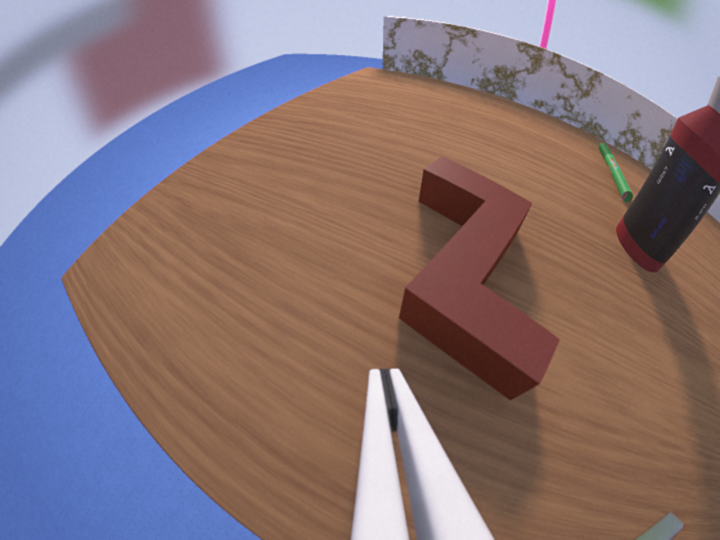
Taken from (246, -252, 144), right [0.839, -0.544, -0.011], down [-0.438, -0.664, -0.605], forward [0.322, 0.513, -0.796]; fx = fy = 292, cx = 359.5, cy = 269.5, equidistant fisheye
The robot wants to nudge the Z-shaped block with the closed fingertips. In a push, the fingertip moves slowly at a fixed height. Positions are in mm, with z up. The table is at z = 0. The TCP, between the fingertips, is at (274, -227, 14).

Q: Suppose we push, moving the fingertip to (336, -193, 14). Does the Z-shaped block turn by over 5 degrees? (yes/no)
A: yes
